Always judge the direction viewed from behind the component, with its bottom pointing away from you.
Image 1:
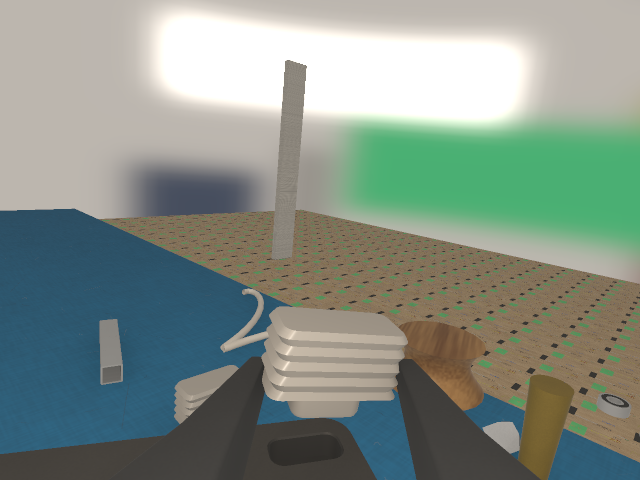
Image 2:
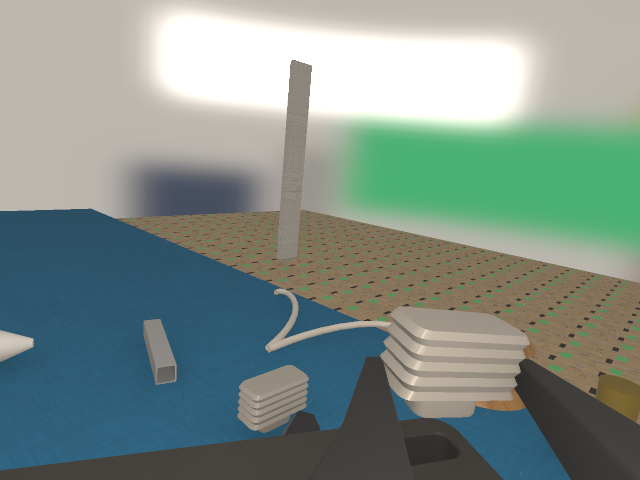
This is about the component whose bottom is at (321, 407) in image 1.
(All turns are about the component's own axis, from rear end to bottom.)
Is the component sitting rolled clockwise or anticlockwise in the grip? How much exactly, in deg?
anticlockwise, 20 deg
